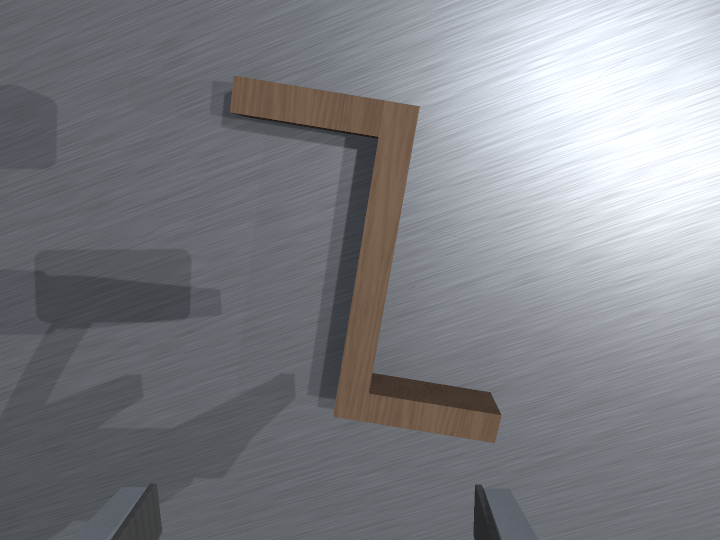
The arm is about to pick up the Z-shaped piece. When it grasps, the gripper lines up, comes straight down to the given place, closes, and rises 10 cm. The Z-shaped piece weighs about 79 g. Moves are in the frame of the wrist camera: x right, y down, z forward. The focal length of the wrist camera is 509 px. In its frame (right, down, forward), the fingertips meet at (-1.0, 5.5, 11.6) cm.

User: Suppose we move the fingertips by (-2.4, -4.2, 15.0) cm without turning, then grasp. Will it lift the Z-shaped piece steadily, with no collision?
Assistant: No.
